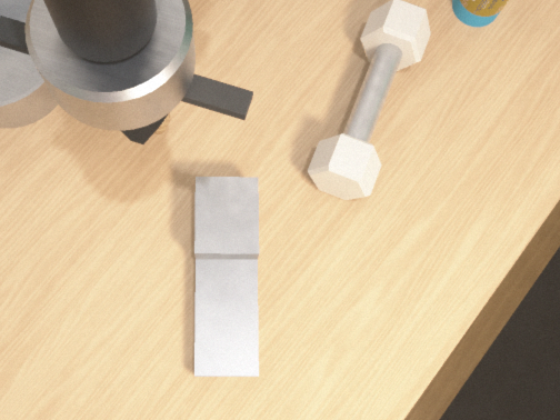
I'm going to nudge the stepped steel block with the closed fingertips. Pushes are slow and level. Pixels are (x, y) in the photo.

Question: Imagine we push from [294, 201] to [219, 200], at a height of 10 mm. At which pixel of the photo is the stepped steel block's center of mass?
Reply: [226, 260]

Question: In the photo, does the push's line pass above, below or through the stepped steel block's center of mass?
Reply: Above it

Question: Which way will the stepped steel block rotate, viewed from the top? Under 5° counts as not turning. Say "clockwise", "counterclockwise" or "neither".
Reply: counterclockwise
